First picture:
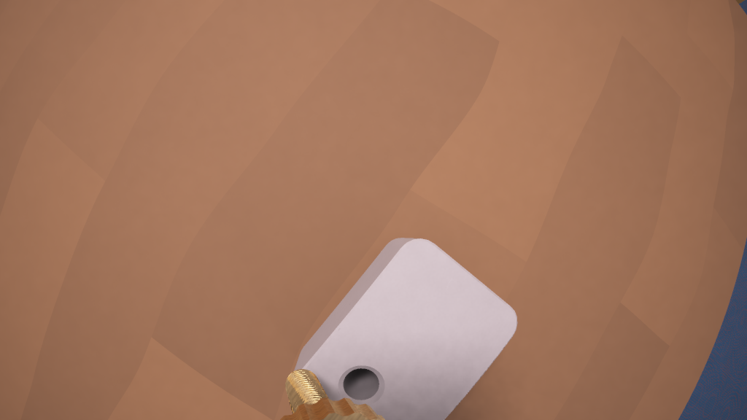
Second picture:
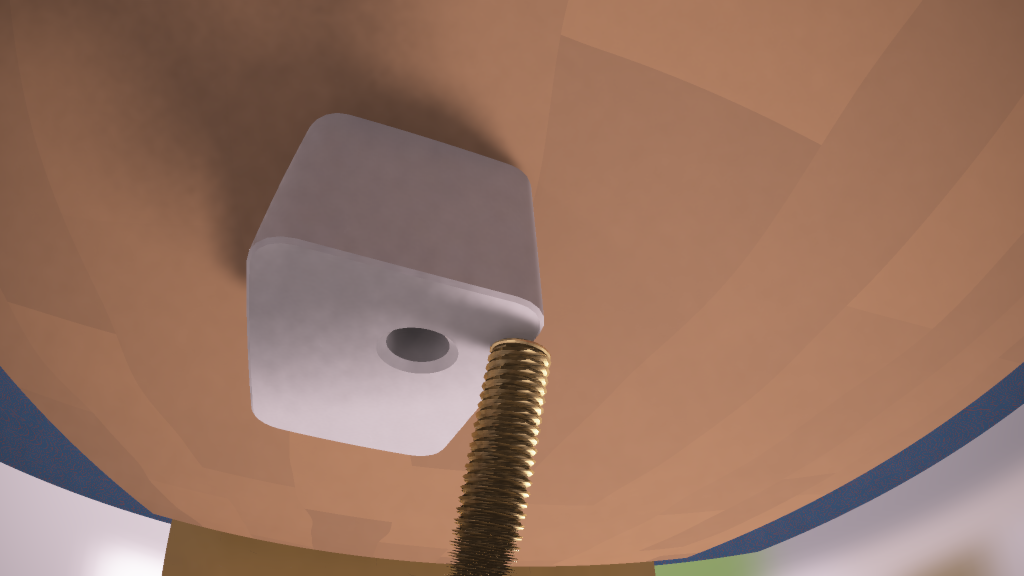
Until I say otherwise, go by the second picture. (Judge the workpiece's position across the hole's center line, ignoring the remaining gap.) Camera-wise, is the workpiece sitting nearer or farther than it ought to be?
nearer
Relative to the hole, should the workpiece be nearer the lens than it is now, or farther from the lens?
Farther
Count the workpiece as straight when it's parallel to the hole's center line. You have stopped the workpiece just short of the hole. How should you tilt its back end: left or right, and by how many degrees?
Right, 11°
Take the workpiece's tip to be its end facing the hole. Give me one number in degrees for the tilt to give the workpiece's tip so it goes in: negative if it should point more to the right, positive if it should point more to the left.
+11°
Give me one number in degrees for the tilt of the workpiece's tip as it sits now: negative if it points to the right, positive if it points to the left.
-11°
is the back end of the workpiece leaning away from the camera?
yes
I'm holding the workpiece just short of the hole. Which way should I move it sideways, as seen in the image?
Left.
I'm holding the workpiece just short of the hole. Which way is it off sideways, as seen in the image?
Right.
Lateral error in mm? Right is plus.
16.8 mm
